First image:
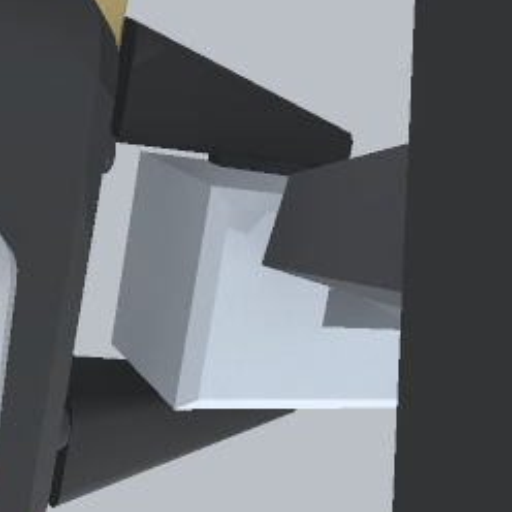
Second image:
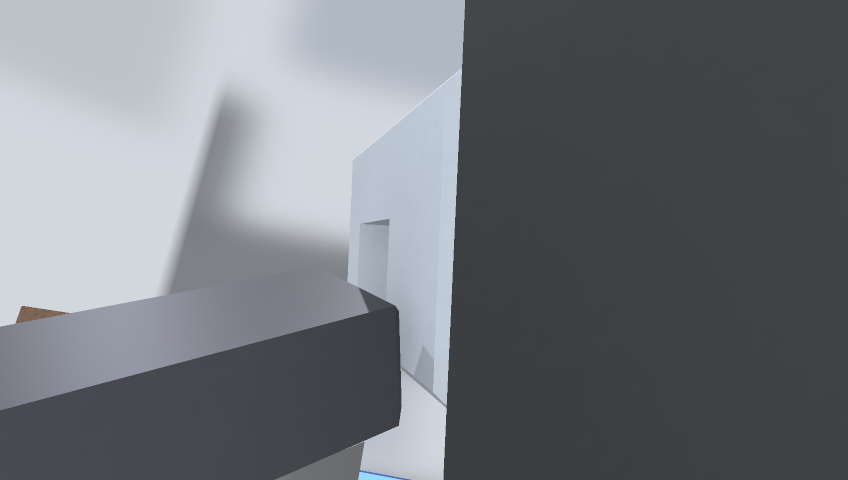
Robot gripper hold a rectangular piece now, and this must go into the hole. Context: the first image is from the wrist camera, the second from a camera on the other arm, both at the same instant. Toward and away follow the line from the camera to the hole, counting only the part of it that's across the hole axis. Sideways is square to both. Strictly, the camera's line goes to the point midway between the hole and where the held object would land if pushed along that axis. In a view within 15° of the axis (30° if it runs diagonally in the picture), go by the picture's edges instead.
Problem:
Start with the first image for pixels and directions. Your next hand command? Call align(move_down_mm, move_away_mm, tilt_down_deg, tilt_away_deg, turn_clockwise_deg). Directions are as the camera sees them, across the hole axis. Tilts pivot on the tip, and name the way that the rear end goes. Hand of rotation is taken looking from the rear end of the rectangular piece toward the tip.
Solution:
align(2.7, 12.7, 5, 20, -11)
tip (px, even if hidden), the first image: (333, 239)
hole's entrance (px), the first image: (382, 286)
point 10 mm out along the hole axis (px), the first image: (421, 306)
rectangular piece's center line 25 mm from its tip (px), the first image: (387, 241)
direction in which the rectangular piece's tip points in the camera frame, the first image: [-0.26, -0.04, 0.96]
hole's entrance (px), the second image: (370, 269)
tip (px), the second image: (363, 335)
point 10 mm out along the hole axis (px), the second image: (291, 267)
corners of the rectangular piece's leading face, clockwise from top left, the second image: (330, 276), (399, 311), (401, 405), (335, 354)
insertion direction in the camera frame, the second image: [0.95, 0.04, 0.32]
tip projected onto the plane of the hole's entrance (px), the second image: (390, 335)
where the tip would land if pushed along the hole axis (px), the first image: (322, 234)
